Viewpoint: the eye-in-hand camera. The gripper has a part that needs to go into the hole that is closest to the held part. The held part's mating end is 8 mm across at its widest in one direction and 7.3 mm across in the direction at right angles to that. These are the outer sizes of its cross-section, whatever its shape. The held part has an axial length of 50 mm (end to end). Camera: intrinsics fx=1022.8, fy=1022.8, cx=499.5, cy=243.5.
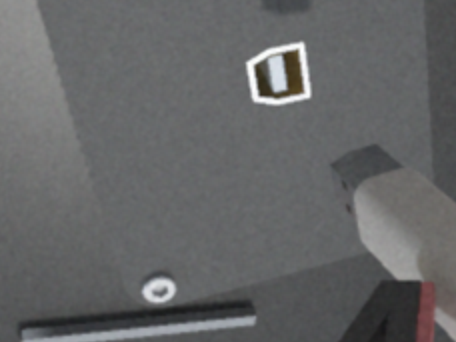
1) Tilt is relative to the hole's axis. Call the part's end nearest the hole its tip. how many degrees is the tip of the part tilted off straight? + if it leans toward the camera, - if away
-8°
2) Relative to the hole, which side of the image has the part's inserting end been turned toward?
Left
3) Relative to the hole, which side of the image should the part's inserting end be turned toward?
Right
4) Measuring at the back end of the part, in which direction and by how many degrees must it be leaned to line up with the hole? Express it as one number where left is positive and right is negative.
+8°
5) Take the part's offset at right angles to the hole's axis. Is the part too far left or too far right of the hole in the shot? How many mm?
Right, 2.6 mm
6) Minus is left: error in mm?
2.6 mm
